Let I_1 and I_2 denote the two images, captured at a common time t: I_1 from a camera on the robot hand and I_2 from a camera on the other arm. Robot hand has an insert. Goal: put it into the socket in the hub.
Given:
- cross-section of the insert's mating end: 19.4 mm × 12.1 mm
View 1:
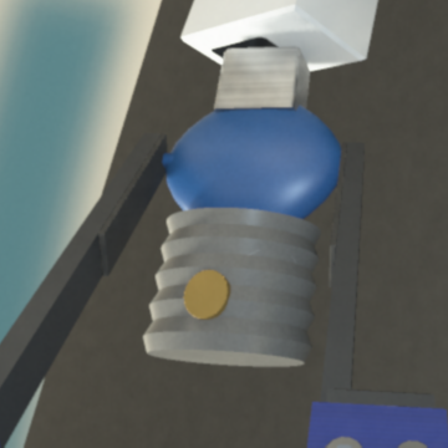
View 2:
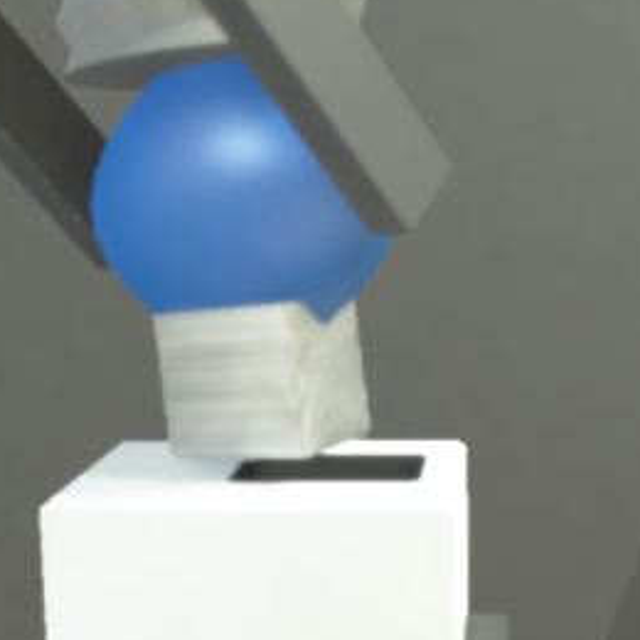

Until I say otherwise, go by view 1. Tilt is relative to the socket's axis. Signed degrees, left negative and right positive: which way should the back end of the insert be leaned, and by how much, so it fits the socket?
-7°

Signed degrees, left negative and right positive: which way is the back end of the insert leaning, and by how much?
+7°

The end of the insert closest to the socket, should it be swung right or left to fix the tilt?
It should be swung right.

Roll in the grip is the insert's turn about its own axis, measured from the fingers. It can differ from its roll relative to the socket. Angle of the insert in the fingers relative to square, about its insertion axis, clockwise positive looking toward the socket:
-9°

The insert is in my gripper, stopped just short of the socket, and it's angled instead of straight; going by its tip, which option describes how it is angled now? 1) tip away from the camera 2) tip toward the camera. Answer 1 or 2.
1

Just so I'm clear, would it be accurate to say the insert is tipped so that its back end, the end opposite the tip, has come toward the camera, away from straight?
Yes

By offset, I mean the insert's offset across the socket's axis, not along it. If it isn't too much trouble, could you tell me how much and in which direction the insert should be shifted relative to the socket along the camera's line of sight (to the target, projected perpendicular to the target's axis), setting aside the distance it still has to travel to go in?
5 mm away from the camera

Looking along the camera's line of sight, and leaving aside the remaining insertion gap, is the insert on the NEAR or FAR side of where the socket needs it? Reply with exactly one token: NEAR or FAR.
NEAR

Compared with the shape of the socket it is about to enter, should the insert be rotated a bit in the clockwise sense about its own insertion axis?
No

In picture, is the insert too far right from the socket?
Yes

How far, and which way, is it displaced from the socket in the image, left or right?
4 mm right

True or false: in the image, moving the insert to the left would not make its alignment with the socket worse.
True
